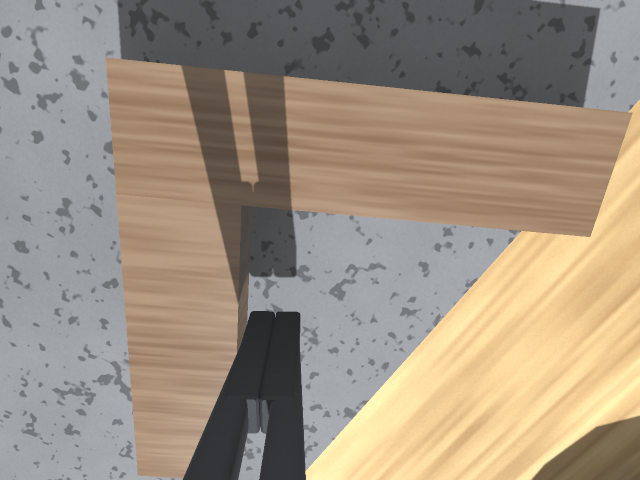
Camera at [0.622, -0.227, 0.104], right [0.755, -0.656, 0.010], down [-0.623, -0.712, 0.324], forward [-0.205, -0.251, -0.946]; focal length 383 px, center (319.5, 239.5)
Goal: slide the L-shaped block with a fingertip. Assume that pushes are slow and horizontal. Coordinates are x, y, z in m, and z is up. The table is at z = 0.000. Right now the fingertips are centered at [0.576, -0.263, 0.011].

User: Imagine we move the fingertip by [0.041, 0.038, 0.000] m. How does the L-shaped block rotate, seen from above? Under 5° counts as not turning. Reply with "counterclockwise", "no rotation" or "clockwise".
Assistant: no rotation

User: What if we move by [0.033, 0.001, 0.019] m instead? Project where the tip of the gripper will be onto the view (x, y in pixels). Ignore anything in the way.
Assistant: [378, 280]
